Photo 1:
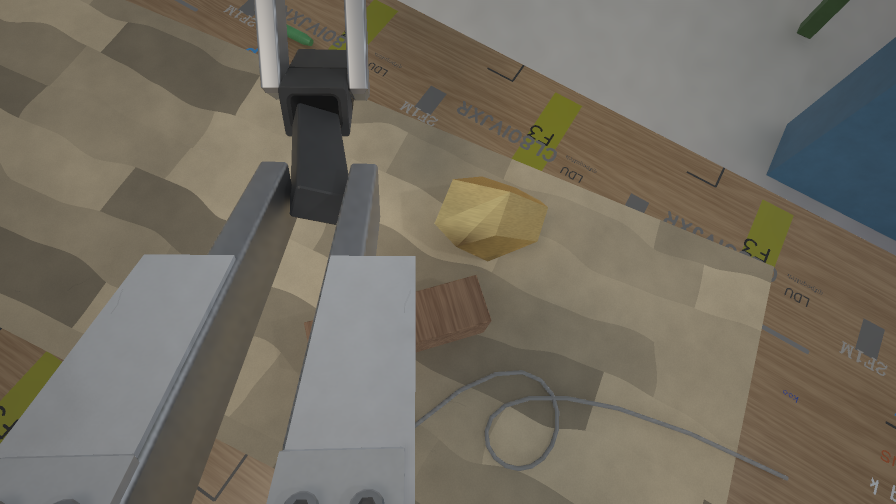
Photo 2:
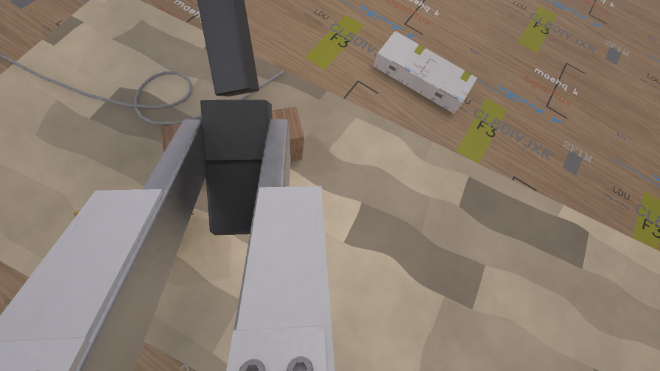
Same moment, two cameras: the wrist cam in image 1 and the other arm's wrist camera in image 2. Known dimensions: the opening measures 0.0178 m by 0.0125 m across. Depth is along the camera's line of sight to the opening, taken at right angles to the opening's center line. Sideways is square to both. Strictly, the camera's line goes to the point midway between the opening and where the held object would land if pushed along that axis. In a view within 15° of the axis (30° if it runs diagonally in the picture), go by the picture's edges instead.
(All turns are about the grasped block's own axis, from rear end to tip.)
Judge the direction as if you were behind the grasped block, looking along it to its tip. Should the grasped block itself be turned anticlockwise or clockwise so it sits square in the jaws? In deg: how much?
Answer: 20 degrees anticlockwise
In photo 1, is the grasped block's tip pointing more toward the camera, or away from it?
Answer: away
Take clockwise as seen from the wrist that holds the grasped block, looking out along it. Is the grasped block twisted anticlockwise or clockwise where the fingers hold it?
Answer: clockwise
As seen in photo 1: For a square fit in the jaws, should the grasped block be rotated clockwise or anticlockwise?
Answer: anticlockwise
